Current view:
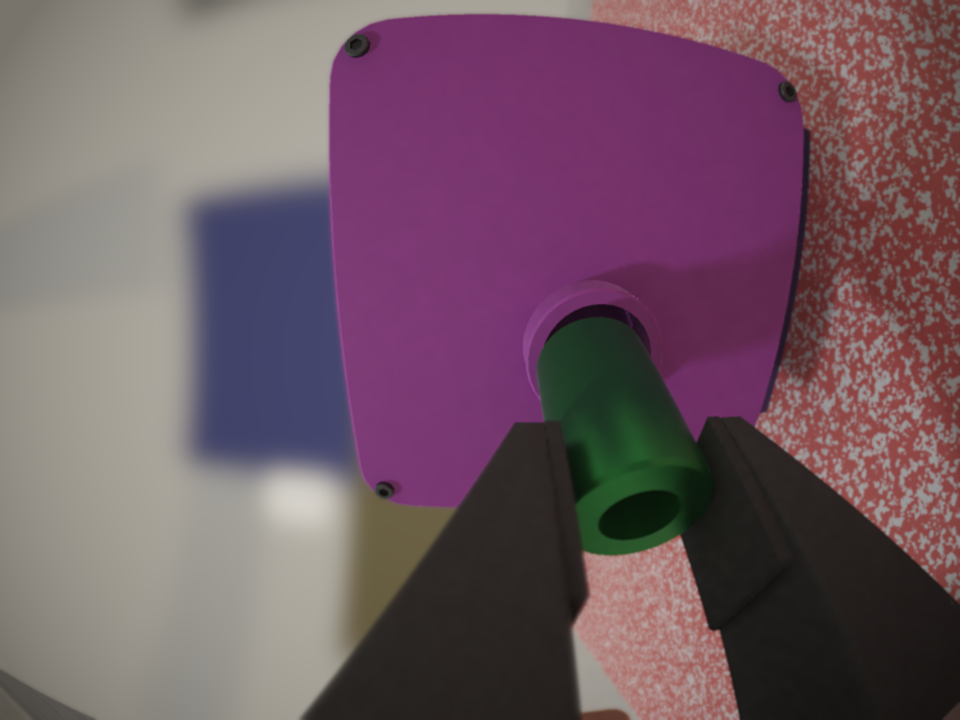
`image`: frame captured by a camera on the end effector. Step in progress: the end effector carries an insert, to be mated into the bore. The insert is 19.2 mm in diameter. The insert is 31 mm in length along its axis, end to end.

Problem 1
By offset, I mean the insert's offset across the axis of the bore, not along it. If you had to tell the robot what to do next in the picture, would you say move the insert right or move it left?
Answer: I'd say move it right.

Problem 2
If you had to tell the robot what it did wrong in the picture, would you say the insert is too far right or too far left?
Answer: I'd say it's too far left.

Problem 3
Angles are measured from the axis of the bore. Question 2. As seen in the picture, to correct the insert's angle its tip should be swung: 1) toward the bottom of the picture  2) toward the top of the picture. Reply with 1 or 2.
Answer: 1

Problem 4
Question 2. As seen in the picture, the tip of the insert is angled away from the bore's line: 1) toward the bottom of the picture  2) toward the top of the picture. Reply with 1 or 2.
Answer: 2

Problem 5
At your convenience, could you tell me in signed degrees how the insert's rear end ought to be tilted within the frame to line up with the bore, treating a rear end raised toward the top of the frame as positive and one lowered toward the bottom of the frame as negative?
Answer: +11.0°
